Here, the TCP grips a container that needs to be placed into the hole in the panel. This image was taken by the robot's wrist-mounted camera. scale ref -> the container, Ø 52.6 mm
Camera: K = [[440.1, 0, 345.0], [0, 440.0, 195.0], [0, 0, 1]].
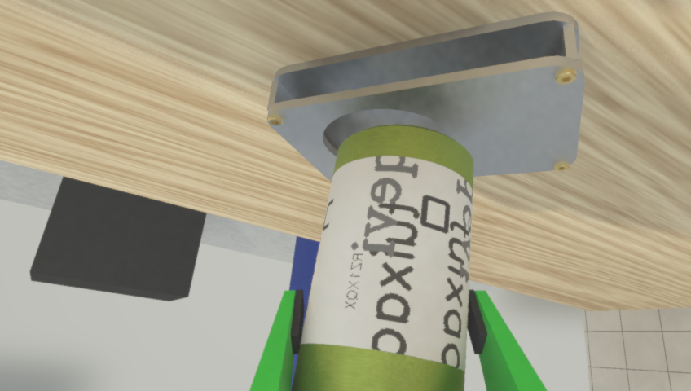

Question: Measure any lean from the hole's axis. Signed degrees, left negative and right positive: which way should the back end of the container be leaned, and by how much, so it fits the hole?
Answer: +3°

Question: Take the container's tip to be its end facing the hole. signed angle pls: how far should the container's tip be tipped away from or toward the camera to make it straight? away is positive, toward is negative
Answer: -4°

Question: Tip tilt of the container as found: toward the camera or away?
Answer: As found, the tip is tilted 4° away from the camera.

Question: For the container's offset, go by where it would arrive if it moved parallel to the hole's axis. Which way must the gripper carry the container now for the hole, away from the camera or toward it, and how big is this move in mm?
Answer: Away from the camera, 8.2 mm.

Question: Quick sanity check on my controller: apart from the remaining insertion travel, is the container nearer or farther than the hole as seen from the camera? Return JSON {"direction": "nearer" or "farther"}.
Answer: {"direction": "nearer"}

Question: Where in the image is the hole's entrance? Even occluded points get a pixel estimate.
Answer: (386, 144)

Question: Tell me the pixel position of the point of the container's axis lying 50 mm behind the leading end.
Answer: (389, 285)

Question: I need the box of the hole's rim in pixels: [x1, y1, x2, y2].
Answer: [322, 109, 452, 170]

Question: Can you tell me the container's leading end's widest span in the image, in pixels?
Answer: 126 px

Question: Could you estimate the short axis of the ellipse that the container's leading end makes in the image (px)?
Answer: 63 px

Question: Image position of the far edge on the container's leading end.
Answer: (401, 187)

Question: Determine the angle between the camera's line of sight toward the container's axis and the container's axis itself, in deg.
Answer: 60°

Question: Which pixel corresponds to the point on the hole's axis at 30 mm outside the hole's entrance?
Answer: (381, 211)

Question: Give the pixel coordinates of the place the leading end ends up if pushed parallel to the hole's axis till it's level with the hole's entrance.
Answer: (405, 135)

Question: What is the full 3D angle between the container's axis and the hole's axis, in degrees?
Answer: 5°
